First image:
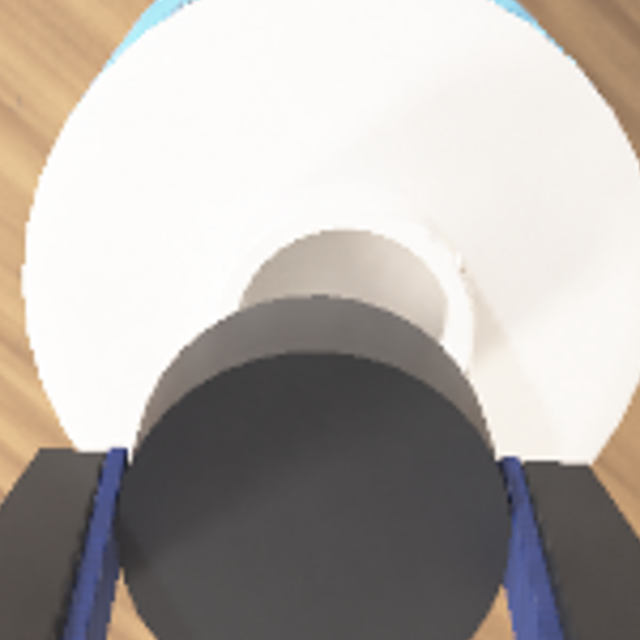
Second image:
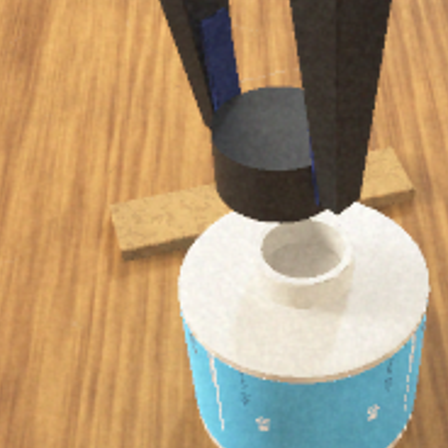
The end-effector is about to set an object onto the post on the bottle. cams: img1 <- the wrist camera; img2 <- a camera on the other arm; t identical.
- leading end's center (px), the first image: (313, 466)
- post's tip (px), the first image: (343, 336)
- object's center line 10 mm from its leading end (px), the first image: (313, 505)
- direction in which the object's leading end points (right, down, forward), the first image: [0.00, -0.41, 0.91]
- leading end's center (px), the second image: (280, 180)
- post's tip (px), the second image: (303, 248)
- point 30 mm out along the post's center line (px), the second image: (301, 170)
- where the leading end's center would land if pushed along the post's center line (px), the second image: (283, 250)
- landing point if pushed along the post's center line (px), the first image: (312, 375)
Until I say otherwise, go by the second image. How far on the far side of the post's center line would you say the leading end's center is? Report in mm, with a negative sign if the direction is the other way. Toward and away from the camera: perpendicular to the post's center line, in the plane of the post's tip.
-0.7
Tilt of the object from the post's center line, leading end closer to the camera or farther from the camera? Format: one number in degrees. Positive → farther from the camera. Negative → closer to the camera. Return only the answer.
-1
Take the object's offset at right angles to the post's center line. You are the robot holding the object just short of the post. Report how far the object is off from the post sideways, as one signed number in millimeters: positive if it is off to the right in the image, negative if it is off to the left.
-6.1 mm
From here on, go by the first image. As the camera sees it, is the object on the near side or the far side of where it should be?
the far side
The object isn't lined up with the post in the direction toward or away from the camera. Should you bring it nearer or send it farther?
Nearer
